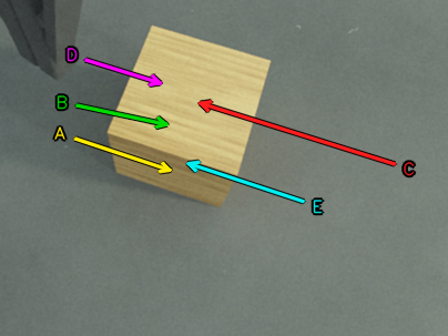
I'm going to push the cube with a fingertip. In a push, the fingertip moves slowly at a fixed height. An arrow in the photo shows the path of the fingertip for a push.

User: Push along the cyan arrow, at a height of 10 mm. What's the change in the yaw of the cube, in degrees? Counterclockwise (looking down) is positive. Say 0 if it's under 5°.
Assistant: -34
